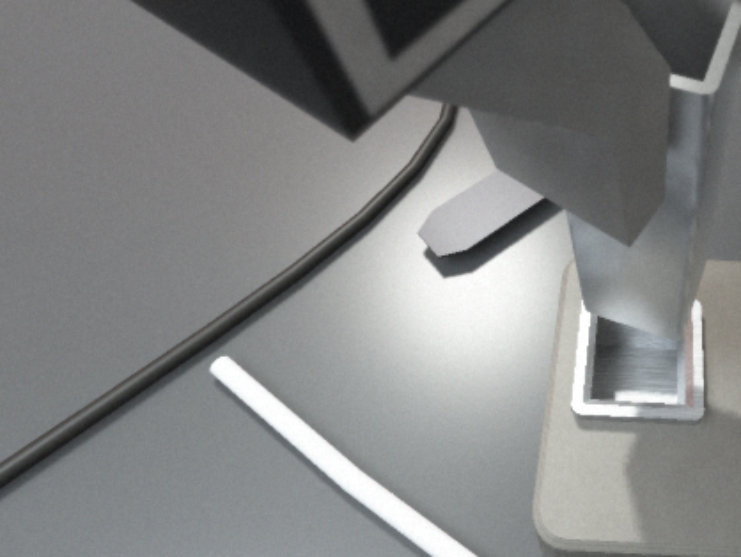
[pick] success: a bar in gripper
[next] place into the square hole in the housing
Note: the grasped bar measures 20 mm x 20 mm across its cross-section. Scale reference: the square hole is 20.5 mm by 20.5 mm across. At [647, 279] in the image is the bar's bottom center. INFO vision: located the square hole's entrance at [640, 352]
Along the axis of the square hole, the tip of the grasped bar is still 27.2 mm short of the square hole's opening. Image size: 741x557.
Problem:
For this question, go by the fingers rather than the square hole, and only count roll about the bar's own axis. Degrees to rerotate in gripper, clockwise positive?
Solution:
+15°
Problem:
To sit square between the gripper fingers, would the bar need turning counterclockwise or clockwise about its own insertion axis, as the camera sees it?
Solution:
Clockwise
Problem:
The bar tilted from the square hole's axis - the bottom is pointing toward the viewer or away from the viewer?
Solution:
away
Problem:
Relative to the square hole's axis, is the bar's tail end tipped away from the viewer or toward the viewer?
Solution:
toward
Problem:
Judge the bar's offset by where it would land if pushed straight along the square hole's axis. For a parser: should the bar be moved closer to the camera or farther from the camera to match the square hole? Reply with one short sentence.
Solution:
It should be moved closer to the camera.
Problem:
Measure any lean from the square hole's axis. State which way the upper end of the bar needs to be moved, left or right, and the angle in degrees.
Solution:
Right, 3 degrees
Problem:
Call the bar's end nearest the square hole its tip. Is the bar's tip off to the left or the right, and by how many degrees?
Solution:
The right, 3°
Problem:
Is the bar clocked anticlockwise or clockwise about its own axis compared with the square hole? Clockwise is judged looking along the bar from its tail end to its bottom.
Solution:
clockwise
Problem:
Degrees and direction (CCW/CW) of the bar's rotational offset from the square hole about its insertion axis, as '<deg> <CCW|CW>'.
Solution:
16 CW
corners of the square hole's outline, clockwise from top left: [598, 307], [685, 312], [686, 401], [590, 396]
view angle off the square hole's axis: 24 degrees
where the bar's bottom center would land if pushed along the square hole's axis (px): [639, 340]
